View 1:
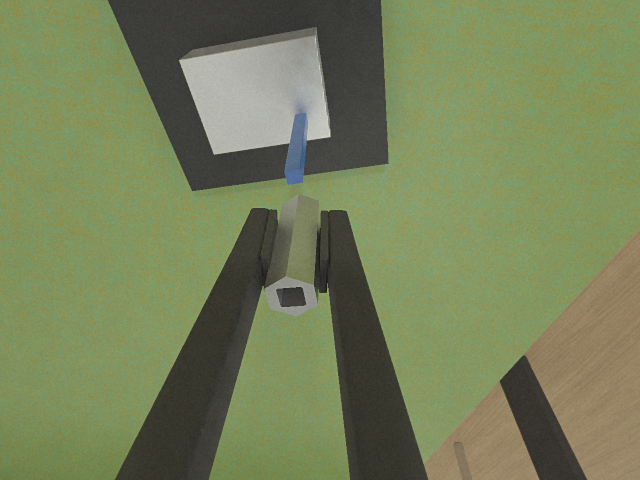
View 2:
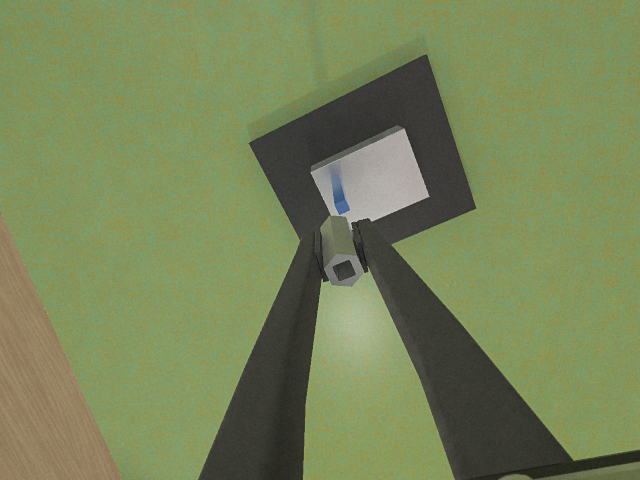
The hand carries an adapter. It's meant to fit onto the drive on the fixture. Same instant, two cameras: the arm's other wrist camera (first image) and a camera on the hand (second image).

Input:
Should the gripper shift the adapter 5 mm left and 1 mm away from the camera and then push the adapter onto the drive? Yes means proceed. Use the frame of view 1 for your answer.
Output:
Yes. It's already straight, so go ahead.
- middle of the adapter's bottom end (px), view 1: (302, 211)
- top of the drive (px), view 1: (293, 176)
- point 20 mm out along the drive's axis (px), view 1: (289, 204)
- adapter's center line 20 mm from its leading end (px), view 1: (297, 247)
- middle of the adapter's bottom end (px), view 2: (336, 228)
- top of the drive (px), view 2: (342, 207)
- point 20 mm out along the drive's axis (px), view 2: (344, 220)
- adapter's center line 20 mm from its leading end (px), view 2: (339, 246)
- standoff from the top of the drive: 26 mm
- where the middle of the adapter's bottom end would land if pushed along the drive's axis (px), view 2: (333, 211)
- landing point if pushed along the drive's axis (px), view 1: (305, 175)
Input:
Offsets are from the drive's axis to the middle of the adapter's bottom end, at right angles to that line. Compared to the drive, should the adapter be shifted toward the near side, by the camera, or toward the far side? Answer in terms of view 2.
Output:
Toward the near side, 1 mm.
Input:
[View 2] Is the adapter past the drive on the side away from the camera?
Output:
Yes
